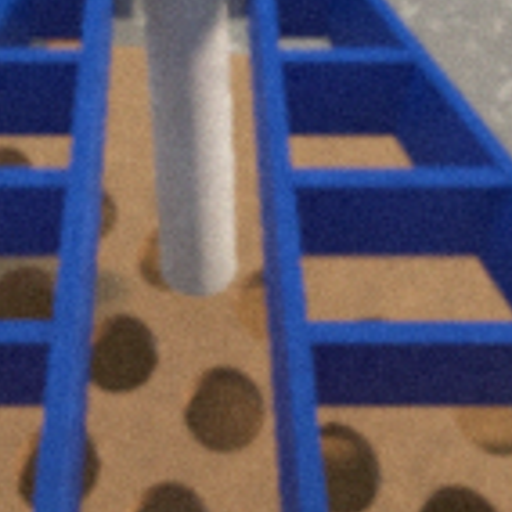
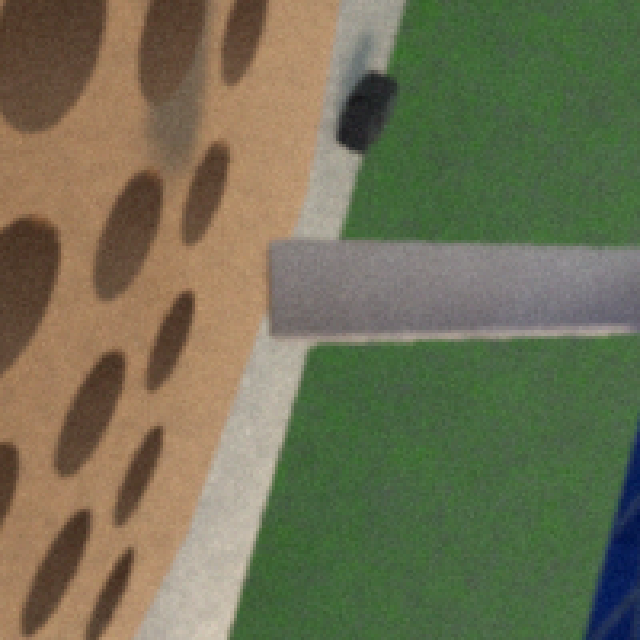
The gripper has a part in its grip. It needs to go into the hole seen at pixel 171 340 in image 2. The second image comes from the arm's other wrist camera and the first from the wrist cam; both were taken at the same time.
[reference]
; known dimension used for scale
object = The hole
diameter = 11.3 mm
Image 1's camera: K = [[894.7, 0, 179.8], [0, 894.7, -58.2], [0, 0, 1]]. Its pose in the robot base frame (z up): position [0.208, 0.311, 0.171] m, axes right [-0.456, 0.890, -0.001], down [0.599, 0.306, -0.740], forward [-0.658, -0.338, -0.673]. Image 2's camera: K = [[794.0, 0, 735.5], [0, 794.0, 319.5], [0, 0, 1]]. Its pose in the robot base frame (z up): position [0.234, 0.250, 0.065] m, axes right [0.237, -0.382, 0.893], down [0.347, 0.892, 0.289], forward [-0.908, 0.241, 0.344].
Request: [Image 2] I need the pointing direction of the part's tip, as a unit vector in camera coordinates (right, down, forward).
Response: [-0.84, 0.02, -0.54]
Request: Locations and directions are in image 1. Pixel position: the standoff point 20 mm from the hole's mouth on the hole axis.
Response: (280, 234)
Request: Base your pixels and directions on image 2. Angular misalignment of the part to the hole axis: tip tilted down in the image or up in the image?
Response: down
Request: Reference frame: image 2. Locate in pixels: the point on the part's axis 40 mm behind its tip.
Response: (635, 290)
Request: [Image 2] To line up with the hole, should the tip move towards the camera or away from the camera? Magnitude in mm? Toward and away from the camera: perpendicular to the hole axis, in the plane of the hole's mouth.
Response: away, 8.1 mm
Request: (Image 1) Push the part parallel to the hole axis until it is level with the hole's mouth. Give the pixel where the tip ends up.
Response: (197, 299)
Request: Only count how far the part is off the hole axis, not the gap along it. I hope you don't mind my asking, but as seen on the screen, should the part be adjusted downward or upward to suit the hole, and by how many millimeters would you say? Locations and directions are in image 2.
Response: Downward, 7.3 mm
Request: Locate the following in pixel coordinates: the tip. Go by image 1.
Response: (198, 272)
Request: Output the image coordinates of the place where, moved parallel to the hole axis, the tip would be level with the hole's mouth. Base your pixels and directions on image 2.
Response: (174, 265)
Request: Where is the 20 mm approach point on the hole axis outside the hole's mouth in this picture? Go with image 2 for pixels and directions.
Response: (374, 390)
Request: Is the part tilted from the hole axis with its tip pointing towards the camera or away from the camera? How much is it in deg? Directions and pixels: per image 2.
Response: towards, 11.4 degrees
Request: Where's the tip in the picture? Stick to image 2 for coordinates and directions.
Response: (269, 291)
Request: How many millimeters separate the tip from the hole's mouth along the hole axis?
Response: 8.2 mm
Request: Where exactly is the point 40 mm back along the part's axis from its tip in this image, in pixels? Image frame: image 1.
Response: (185, 21)
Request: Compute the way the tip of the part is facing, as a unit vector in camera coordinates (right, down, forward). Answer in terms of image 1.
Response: [0.05, 0.93, 0.36]
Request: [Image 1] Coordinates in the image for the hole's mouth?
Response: (270, 304)
